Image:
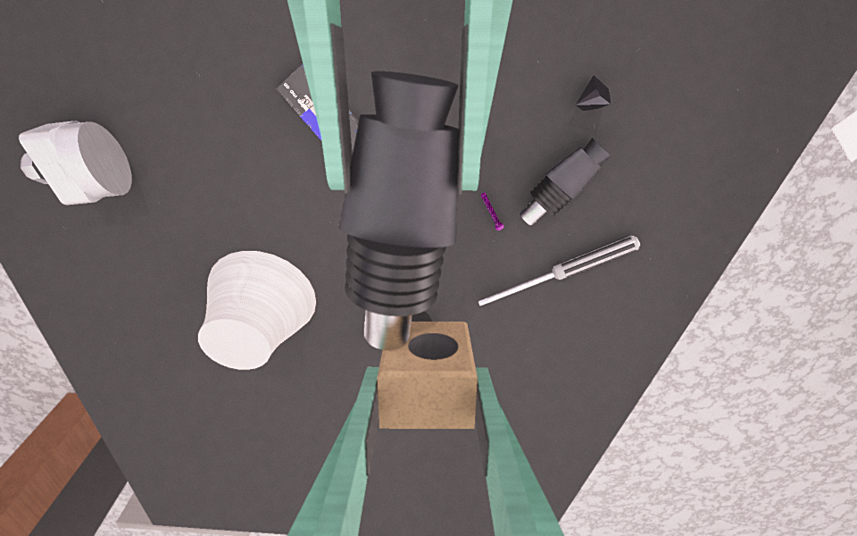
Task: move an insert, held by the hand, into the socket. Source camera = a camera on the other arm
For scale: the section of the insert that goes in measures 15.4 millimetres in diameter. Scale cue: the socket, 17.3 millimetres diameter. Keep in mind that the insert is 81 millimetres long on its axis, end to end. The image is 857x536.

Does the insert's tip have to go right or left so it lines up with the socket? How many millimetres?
right, 16 mm
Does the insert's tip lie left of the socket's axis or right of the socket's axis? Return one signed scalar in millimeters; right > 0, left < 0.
-16
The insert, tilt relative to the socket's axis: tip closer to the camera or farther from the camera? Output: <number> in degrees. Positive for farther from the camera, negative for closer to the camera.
9.6
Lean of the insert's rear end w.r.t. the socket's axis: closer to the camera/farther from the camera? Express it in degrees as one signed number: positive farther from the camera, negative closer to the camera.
-9.6
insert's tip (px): (386, 335)
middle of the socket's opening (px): (433, 345)
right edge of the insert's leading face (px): (407, 337)
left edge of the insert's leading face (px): (365, 333)
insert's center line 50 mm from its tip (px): (401, 197)
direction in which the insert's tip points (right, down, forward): [-0.14, 0.86, 0.49]
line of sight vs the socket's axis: 58.6°
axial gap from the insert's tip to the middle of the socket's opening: 3 mm
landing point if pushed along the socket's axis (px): (386, 342)
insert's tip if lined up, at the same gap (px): (433, 338)
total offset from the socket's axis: 16 mm
